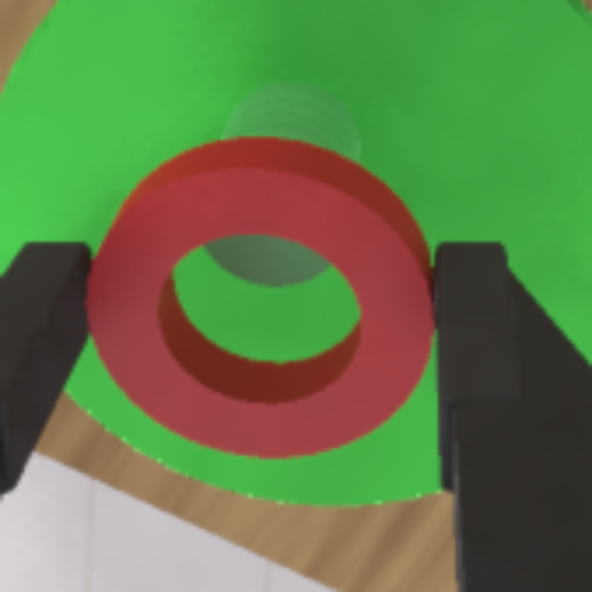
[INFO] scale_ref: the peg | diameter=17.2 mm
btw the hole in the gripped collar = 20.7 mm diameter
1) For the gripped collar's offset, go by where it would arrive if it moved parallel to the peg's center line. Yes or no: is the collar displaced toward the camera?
No
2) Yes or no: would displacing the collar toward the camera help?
Yes
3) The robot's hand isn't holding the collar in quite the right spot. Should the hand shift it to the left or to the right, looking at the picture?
It should shift it to the left.
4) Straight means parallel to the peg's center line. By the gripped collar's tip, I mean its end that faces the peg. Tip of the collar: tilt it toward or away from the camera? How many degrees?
Away, 4°
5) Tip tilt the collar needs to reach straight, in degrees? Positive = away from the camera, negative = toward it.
+4°
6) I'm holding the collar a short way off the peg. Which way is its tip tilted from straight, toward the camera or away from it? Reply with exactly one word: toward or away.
toward
